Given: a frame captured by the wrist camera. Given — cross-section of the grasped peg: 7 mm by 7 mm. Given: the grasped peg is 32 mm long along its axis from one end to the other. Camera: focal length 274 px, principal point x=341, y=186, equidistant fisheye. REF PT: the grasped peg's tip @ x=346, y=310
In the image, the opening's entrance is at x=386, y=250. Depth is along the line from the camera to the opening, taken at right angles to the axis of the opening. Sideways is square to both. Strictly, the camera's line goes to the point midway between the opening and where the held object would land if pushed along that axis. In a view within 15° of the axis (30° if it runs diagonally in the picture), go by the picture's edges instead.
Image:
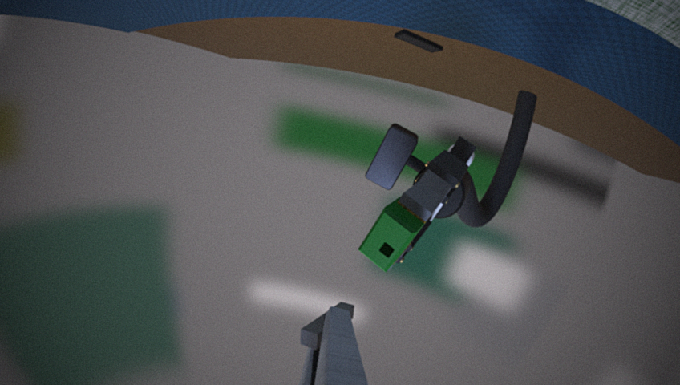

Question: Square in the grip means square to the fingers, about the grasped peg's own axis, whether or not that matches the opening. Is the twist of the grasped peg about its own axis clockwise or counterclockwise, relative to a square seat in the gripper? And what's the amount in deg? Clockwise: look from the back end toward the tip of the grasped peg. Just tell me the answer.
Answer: counterclockwise, 27 degrees
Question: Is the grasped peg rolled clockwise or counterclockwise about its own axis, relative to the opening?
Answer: counterclockwise
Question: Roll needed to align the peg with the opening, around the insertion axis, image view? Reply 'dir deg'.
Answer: cw 31
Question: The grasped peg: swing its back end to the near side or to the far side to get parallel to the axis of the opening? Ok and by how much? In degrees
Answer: far side, 16 degrees
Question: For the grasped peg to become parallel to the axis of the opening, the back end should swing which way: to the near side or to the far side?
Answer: far side
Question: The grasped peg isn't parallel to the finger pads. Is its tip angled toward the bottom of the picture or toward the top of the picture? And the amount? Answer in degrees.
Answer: down, 9 degrees
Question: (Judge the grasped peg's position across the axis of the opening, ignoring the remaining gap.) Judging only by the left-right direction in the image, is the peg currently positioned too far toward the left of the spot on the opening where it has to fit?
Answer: No
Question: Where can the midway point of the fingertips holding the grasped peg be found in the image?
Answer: x=328, y=324
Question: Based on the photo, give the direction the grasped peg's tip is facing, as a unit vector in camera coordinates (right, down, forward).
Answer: [0.44, 0.05, 0.90]
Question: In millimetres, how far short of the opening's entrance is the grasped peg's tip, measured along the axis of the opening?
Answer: 58 mm
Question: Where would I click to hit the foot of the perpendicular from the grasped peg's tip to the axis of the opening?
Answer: x=333, y=300
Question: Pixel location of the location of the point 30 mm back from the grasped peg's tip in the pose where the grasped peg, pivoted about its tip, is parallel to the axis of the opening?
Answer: x=304, y=350
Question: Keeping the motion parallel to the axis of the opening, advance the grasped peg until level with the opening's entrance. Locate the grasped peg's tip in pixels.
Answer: x=396, y=256
